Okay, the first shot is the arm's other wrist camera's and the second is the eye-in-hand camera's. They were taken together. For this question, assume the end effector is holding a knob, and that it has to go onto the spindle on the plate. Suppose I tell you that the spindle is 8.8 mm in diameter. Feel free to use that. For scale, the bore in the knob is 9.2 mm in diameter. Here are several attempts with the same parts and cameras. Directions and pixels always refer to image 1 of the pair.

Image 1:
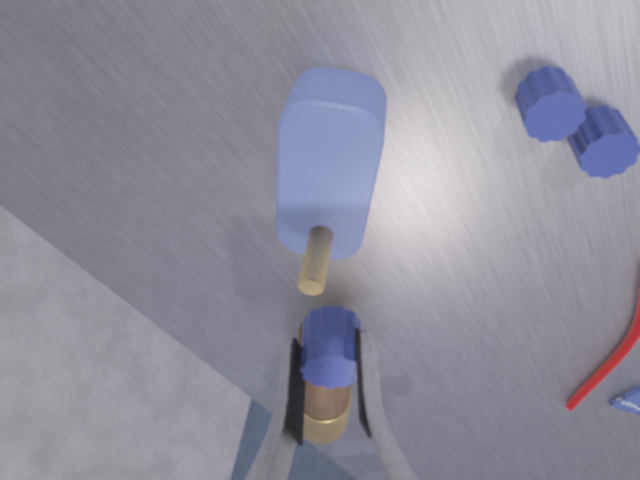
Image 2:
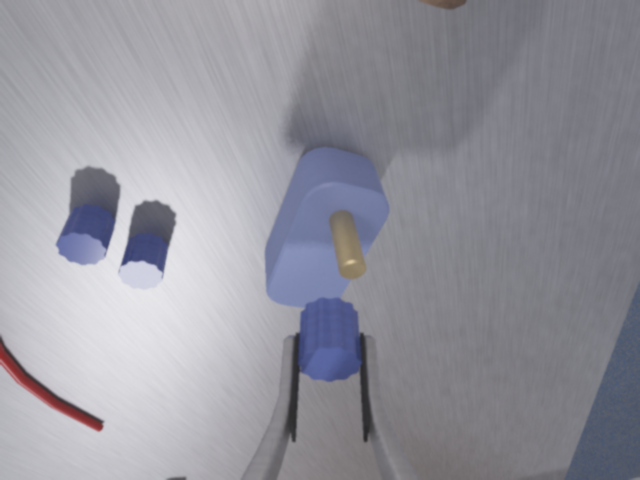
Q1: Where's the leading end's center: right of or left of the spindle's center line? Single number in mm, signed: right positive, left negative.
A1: 8.4
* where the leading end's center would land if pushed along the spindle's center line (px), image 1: [337, 283]
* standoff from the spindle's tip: 15.0 mm

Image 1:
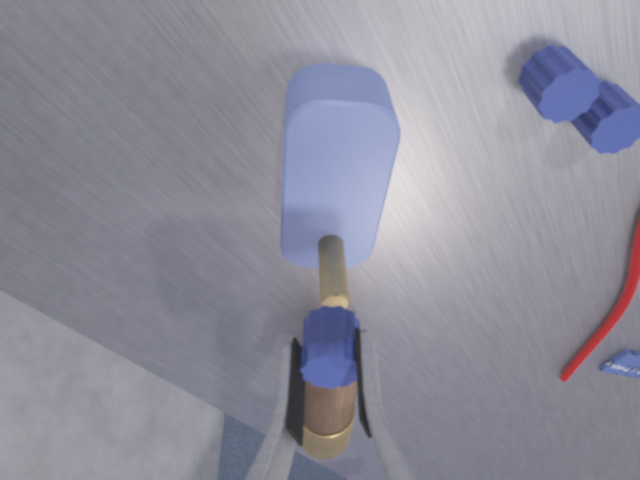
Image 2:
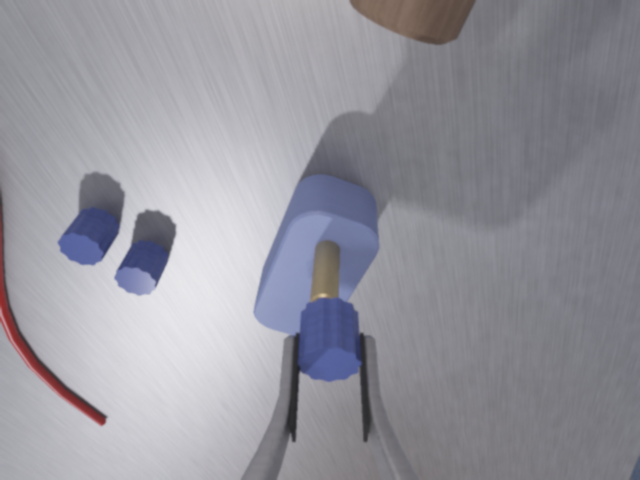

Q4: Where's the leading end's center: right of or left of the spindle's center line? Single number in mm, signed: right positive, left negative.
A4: -1.5
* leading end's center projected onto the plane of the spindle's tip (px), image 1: [330, 308]
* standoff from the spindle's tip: 5.2 mm
